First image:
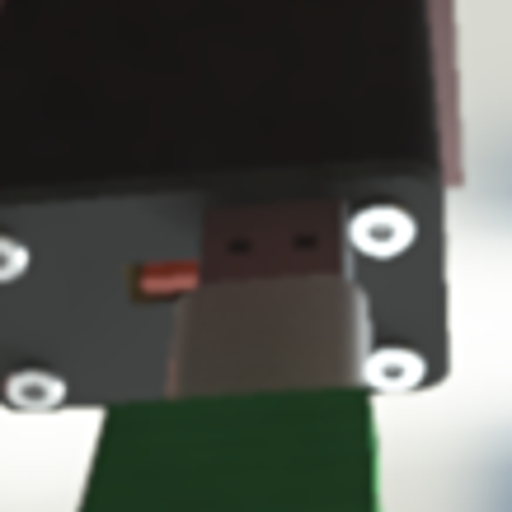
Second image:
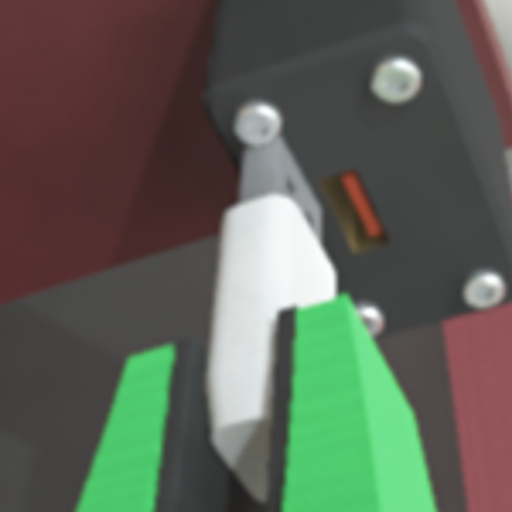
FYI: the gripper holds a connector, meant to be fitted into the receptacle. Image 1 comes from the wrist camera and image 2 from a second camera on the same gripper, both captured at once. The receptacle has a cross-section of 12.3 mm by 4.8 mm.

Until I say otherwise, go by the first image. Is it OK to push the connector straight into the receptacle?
No. Move the connector 6.6 mm to the left and 7.3 mm away from the viewer. Then slide it straight in.
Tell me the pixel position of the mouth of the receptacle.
(195, 280)
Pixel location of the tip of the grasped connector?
(277, 222)
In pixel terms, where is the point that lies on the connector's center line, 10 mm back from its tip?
(273, 299)
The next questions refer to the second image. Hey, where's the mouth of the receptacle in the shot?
(355, 212)
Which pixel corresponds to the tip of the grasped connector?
(283, 178)
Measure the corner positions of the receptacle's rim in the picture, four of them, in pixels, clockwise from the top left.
(317, 180), (356, 168), (391, 243), (354, 253)
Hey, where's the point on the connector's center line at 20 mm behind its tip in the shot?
(277, 298)
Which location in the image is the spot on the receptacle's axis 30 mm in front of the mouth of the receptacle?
(358, 403)
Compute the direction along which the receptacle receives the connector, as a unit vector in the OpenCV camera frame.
[0.04, -0.76, 0.65]
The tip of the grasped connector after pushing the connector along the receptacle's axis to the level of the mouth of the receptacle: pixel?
(283, 177)
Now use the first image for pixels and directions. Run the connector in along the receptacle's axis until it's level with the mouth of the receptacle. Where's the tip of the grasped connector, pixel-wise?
(277, 221)
